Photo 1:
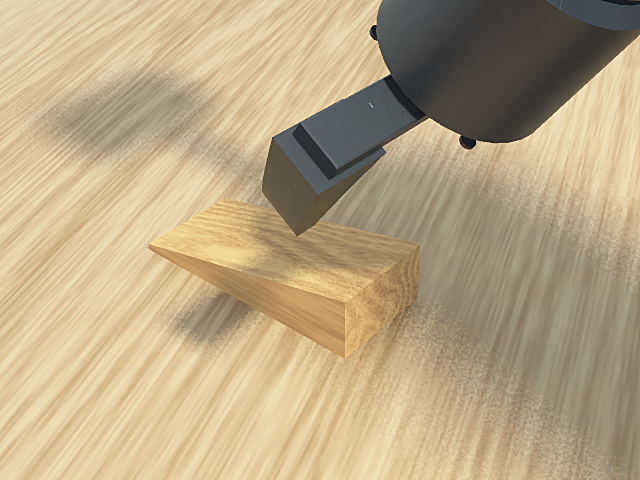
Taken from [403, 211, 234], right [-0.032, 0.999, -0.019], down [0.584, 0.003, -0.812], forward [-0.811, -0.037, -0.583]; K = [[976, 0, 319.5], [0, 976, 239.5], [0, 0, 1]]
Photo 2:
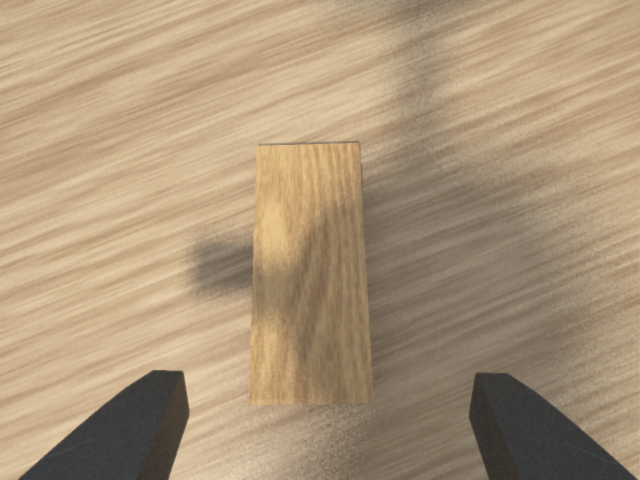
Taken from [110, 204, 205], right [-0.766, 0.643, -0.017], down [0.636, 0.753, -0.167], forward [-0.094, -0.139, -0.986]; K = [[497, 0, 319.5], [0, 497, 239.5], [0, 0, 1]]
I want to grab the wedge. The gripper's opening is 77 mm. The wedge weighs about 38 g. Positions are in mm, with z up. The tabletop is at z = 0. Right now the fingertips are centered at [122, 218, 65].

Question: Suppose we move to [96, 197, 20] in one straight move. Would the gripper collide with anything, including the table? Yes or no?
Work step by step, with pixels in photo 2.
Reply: Path of the gripper's tip: [328, 392] to [344, 285]
Height above the table: 65 mm to 20 mm
Nothing is in the way.
Answer: No
